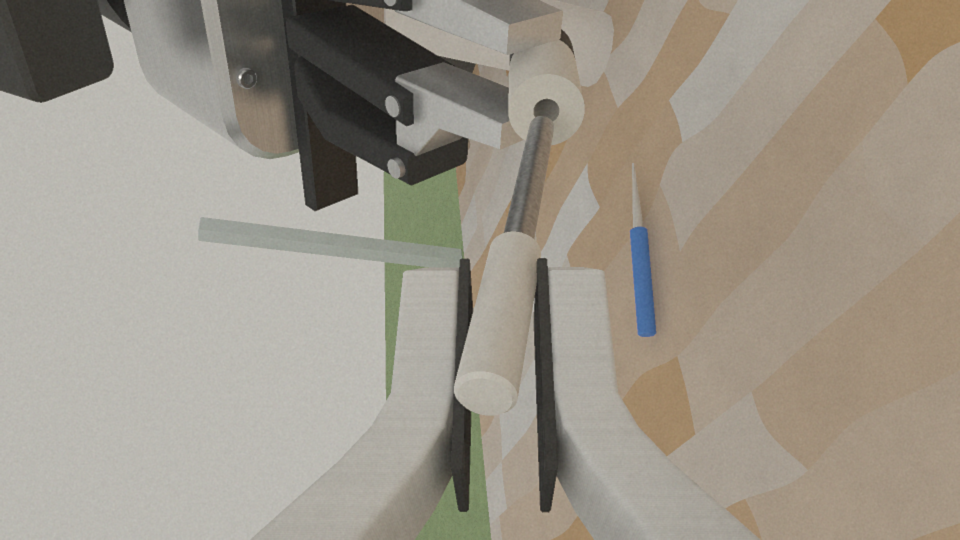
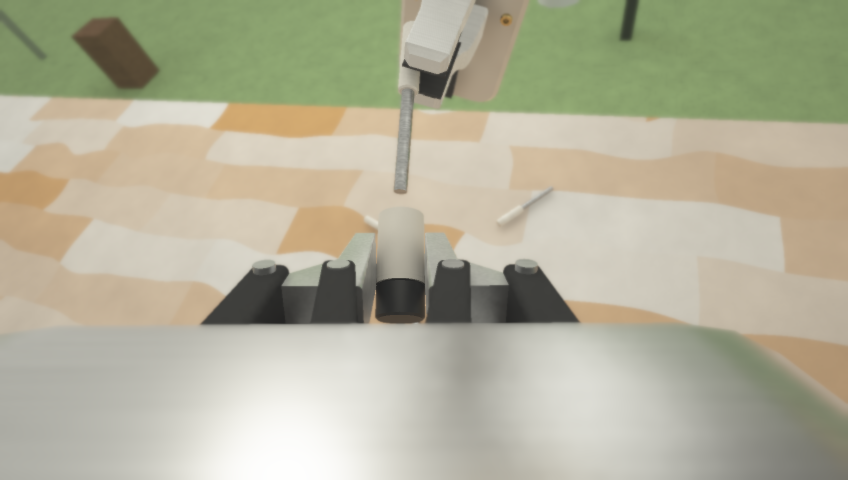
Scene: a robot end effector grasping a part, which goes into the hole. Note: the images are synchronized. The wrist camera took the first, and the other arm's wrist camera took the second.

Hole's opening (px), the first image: (546, 111)
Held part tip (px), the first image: (541, 127)
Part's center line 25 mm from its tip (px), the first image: (523, 212)
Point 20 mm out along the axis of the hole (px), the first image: (550, 163)
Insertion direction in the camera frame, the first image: [0.04, -0.59, 0.81]
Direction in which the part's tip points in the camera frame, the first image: [0.17, -0.63, 0.76]
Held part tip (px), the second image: (400, 191)
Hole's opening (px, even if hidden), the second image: (401, 216)
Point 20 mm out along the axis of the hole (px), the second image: (401, 158)
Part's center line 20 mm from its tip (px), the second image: (405, 131)
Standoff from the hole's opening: 7.7 mm
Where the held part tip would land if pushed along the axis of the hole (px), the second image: (400, 215)
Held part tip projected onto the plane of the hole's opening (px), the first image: (540, 109)
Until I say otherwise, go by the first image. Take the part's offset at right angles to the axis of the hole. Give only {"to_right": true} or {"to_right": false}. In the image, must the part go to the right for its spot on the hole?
{"to_right": true}
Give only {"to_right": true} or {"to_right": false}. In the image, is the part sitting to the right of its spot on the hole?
{"to_right": false}
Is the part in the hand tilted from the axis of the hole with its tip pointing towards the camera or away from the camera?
Towards
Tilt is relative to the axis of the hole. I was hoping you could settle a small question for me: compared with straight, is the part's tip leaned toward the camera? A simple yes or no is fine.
Yes
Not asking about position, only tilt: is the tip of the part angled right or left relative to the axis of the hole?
Right
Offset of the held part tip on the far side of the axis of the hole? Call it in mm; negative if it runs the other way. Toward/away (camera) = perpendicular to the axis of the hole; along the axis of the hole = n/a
-0.5
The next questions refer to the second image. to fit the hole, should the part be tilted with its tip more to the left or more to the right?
right
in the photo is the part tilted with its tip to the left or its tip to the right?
left
